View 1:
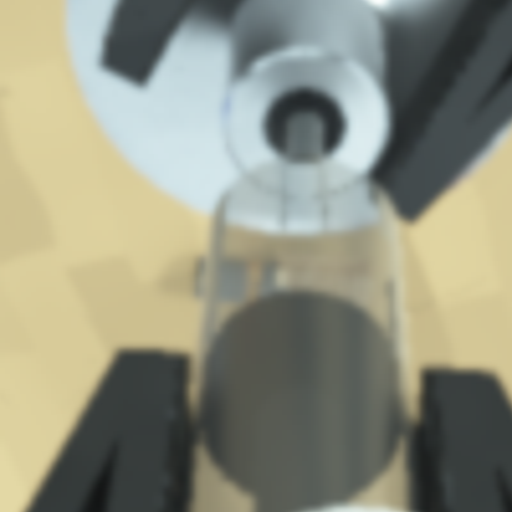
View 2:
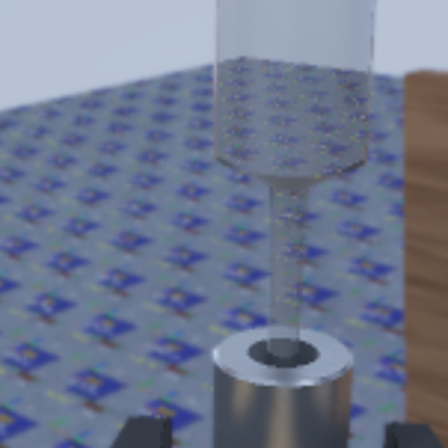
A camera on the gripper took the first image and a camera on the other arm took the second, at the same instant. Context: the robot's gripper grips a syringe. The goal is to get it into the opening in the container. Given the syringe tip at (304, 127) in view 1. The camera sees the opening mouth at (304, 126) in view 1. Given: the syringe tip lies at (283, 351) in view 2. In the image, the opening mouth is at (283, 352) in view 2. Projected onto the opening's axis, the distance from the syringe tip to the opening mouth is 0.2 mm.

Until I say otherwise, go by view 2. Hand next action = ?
It's lined up and straight, so guide it straight in.

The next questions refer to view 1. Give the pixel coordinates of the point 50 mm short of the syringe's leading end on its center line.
(300, 477)

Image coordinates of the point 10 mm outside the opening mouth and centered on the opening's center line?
(304, 181)

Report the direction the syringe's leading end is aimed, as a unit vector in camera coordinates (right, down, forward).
[0.05, -0.40, 0.92]

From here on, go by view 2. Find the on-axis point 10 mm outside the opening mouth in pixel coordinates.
(286, 256)

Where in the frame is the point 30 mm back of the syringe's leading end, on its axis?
(293, 44)

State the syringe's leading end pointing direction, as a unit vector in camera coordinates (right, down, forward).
[-0.02, 0.95, 0.32]

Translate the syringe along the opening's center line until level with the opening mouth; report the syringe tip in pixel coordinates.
(283, 352)

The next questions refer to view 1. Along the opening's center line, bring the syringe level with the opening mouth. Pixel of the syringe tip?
(304, 126)
